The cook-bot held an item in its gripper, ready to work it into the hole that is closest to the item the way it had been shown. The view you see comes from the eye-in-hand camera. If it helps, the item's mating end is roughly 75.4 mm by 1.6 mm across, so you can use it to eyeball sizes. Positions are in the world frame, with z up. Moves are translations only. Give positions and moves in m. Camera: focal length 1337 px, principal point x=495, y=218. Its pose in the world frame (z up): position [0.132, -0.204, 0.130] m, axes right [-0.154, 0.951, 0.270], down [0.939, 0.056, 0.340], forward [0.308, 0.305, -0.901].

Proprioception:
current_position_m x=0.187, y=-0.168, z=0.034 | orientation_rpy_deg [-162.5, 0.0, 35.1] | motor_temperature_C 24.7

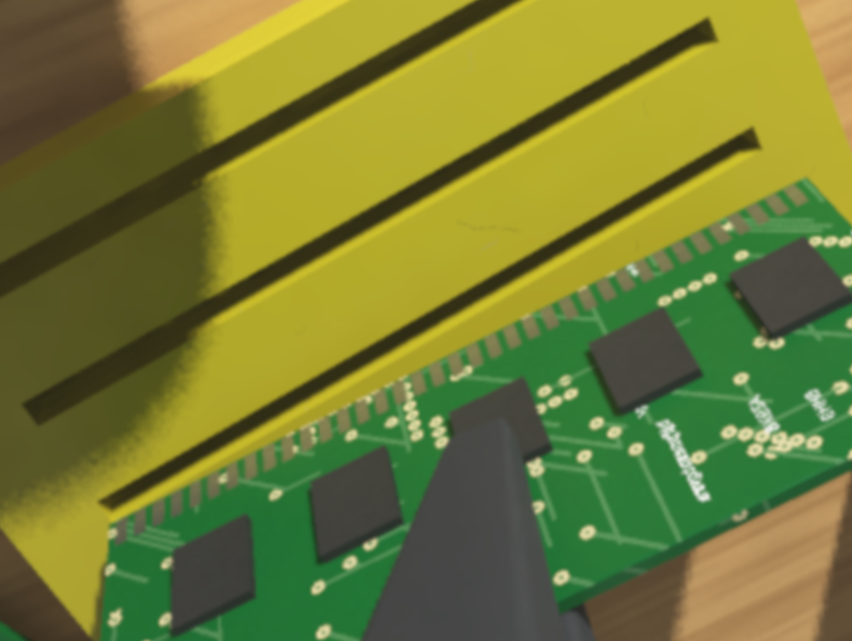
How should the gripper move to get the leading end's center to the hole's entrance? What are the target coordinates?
x=0.187, y=-0.168, z=0.026
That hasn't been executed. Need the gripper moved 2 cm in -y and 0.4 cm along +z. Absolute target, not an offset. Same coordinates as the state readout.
x=0.187, y=-0.188, z=0.038
